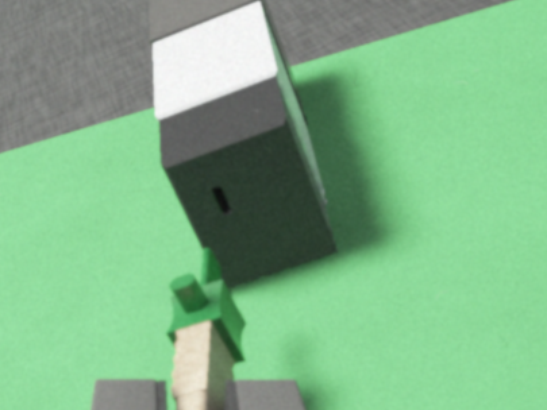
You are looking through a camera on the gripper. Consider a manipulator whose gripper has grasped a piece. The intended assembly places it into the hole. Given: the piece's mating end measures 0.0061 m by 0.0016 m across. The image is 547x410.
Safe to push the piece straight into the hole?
Not yet. Tilt the piece's back end 6° to the right, pivoting on its leading end. Roll it 3° clockwise, as seen from its back end. Shift the piece 3.1 mm to the right and 1.5 mm nearer to the camera. Then guide it straight in.

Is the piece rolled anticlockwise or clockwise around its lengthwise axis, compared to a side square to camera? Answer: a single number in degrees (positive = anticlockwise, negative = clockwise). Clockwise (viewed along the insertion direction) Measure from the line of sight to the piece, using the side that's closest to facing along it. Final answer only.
27

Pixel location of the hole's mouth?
[221, 201]

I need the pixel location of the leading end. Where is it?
[211, 259]

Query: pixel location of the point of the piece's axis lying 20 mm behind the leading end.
[207, 332]

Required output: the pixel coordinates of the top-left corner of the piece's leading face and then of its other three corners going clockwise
[201, 248], [209, 246], [222, 270], [214, 272]

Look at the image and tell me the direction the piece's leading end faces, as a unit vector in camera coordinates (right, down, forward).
[0.07, -0.64, 0.77]

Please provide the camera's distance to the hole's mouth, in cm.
19.8 cm

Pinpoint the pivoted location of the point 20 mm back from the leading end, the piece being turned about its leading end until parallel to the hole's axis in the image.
[218, 329]

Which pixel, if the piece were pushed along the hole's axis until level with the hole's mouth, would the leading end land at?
[206, 209]

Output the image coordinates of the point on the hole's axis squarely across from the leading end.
[227, 251]
